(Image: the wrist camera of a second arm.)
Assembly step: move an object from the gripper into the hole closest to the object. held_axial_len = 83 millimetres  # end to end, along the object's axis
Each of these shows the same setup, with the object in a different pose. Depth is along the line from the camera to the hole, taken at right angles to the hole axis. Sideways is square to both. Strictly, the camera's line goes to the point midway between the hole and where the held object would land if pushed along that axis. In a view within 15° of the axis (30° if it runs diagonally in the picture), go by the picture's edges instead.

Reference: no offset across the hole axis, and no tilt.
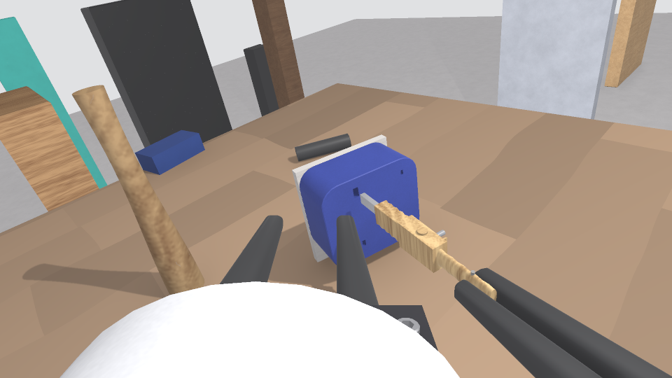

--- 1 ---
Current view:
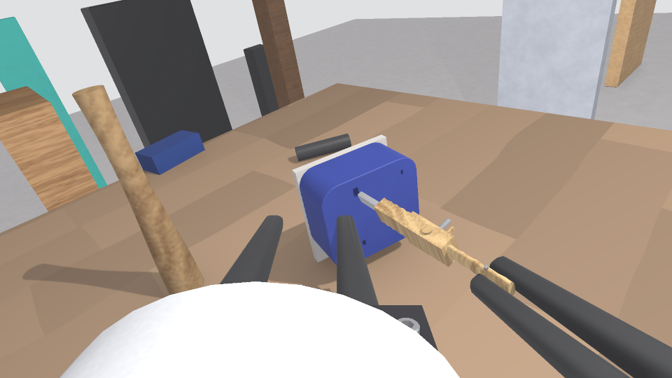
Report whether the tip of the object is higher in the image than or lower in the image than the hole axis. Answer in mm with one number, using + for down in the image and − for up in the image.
-0.1
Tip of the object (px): (361, 196)

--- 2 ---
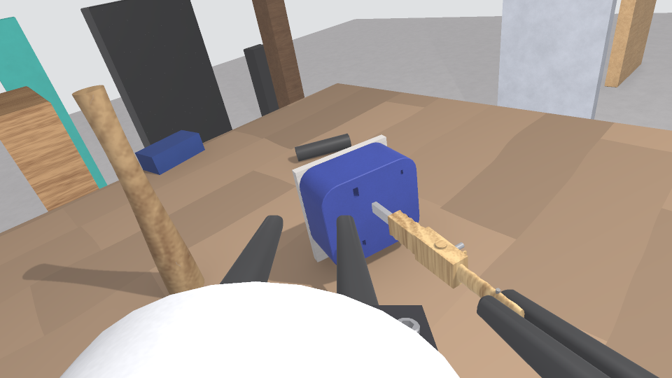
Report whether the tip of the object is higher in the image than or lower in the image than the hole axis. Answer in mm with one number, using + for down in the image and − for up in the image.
0.0
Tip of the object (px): (374, 206)

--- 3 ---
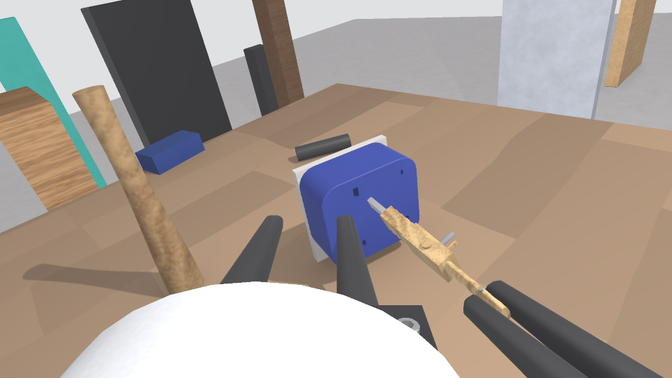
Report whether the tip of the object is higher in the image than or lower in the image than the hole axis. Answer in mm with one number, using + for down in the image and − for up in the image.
-0.9
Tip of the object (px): (371, 201)

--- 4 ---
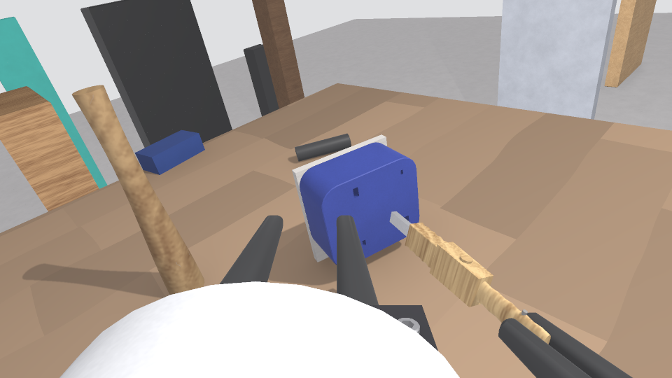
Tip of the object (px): (392, 216)

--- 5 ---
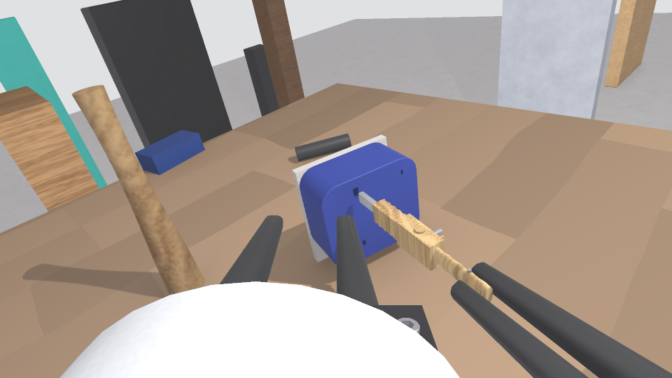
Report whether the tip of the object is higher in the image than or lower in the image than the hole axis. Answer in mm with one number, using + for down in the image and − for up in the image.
0.0
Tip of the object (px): (361, 196)

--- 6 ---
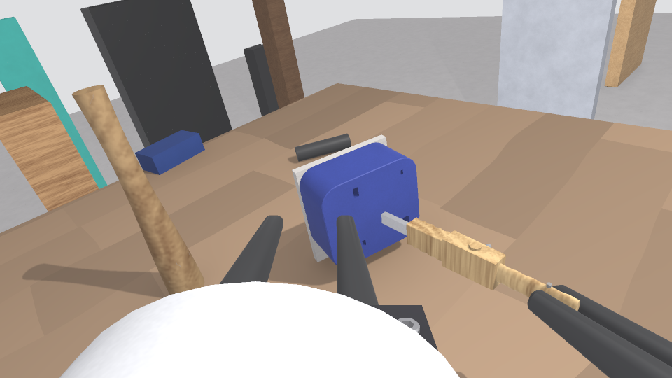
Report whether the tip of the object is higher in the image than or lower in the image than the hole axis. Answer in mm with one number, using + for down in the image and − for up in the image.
1.2
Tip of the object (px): (383, 217)

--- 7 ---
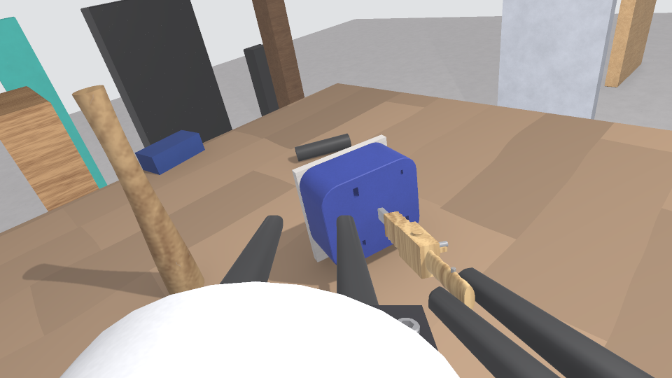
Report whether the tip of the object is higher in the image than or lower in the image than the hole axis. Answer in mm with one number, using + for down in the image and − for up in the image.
0.6
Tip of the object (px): (380, 213)
